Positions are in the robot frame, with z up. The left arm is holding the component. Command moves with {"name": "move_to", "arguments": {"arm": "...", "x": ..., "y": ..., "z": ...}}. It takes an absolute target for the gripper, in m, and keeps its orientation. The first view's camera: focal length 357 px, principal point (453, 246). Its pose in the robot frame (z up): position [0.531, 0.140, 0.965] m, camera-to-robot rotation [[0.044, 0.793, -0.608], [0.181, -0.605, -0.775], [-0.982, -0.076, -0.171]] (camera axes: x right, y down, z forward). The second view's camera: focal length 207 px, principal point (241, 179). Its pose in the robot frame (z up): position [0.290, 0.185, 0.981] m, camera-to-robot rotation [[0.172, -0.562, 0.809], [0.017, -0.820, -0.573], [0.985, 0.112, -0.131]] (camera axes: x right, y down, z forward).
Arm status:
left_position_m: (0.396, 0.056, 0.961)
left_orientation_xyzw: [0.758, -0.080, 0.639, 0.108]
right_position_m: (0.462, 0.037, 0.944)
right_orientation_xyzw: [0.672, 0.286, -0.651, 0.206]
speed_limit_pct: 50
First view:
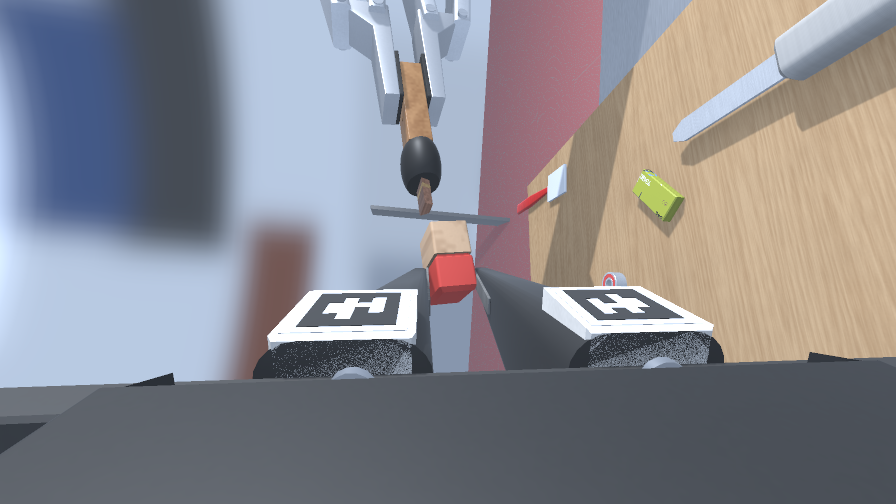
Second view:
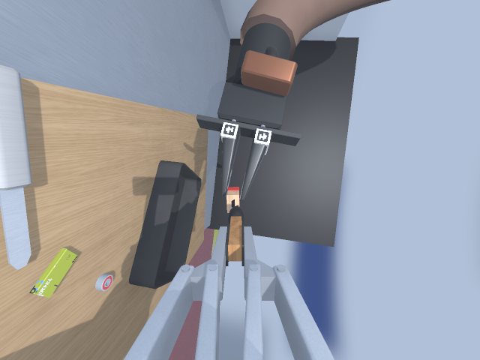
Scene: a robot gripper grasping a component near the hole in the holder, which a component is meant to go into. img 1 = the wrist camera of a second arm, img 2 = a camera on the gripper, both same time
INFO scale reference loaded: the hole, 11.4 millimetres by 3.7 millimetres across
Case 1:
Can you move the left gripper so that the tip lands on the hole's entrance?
{"name": "move_to", "arguments": {"arm": "left", "x": 0.405, "y": 0.054, "z": 0.955}}
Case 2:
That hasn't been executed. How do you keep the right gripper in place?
{"name": "move_to", "arguments": {"arm": "right", "x": 0.462, "y": 0.037, "z": 0.944}}
